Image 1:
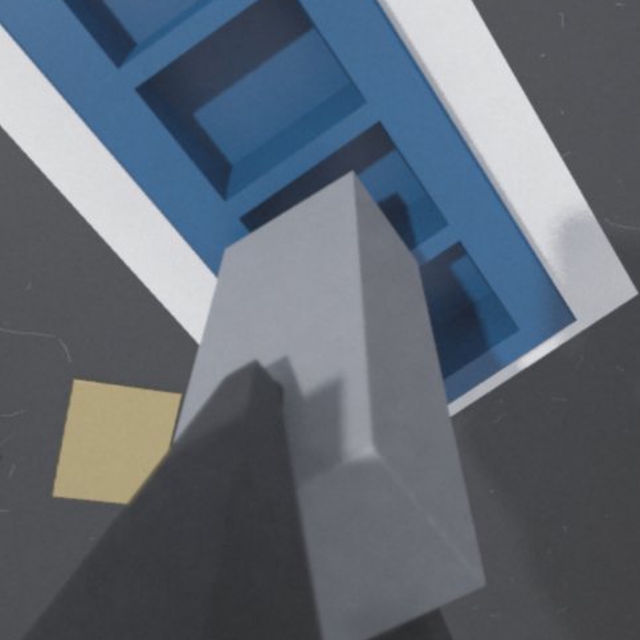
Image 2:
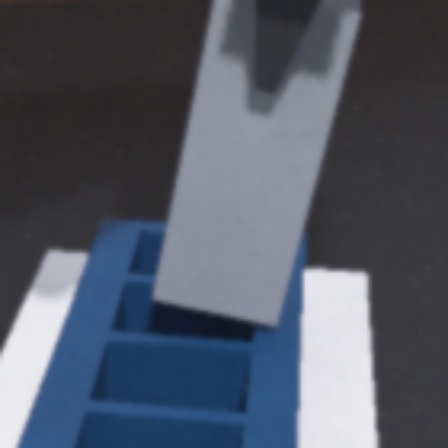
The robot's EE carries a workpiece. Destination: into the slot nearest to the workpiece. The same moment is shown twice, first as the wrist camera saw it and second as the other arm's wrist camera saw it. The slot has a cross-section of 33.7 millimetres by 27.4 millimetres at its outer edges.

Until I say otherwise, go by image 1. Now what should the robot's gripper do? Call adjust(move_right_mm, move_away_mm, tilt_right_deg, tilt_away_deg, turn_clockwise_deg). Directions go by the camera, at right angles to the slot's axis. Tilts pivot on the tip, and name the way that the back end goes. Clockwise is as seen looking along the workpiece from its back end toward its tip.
adjust(7.0, -2.1, 9, 0, 0)
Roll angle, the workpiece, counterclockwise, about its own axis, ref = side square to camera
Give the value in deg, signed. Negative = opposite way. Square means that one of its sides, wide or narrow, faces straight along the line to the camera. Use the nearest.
35.1
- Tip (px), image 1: [321, 255]
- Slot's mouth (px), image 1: [346, 221]
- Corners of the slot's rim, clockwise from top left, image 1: [238, 218], [379, 120], [449, 224], [316, 315]
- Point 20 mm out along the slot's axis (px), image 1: [365, 262]
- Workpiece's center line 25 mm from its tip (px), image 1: [320, 324]
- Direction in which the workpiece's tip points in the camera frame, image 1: [-0.01, -0.41, 0.91]
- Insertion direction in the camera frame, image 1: [-0.16, -0.36, 0.92]
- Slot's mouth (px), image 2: [186, 310]
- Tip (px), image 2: [217, 290]
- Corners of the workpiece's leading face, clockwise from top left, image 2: [163, 255], [279, 280], [276, 327], [152, 300]
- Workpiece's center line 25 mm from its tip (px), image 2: [239, 197]
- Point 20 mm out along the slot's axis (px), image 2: [189, 235]
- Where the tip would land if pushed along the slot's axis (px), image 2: [216, 311]
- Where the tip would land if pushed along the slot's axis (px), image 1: [317, 243]
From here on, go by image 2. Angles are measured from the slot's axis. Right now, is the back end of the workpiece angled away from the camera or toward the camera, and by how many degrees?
Toward the camera, 2.6 degrees
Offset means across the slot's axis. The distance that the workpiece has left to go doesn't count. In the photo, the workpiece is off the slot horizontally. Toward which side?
The right side
